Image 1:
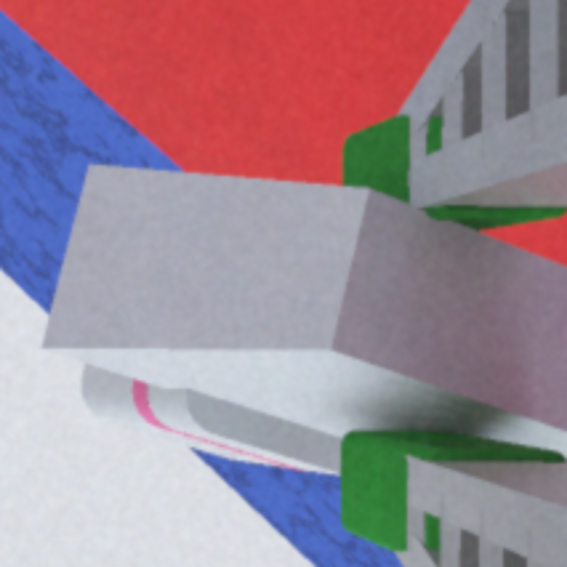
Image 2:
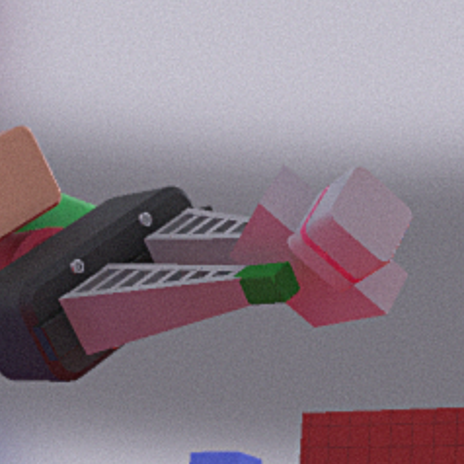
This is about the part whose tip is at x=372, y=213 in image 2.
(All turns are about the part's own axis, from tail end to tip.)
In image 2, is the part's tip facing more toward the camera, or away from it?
Toward

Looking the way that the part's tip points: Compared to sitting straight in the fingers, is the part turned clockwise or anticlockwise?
Clockwise

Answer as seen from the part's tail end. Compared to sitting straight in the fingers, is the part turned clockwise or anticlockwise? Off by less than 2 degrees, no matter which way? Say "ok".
Clockwise

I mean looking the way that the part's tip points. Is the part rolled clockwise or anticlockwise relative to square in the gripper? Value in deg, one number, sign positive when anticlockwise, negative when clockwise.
-16
